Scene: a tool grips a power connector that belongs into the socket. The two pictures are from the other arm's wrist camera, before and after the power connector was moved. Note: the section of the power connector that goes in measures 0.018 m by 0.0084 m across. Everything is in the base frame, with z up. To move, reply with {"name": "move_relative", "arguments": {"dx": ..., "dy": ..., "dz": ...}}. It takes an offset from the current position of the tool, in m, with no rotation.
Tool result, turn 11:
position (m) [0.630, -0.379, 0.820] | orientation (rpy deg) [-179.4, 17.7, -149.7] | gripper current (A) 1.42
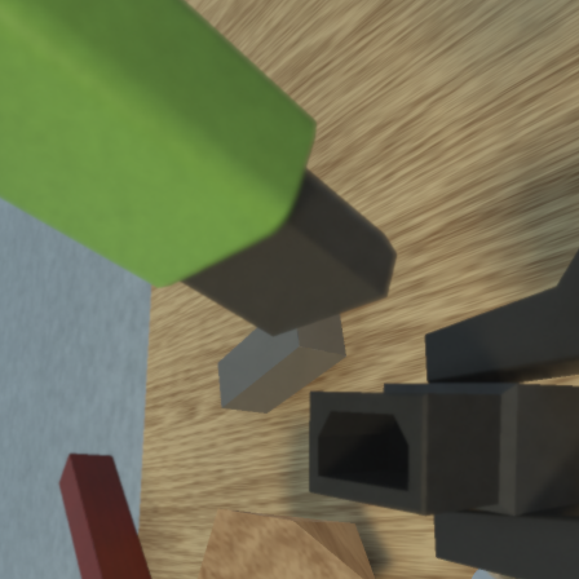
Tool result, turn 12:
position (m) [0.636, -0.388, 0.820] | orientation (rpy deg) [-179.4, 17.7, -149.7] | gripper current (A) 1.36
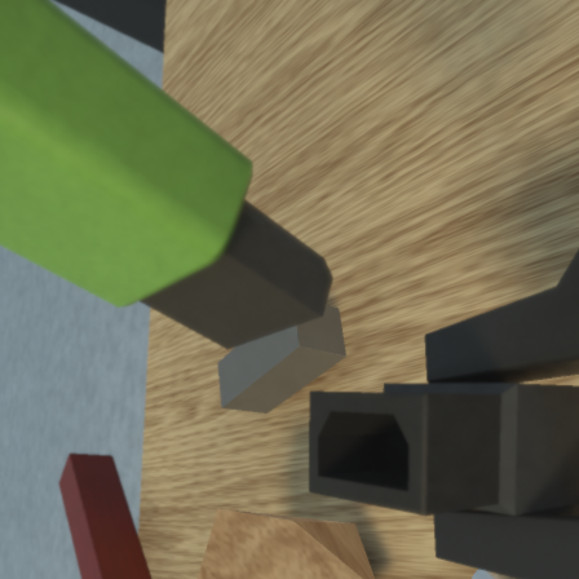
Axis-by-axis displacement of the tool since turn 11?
[0.006, -0.009, 0.000]
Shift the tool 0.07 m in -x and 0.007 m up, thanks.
{"name": "move_relative", "arguments": {"dx": -0.070, "dy": 0.000, "dz": 0.007}}
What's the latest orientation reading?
[-179.4, 17.7, -149.7]
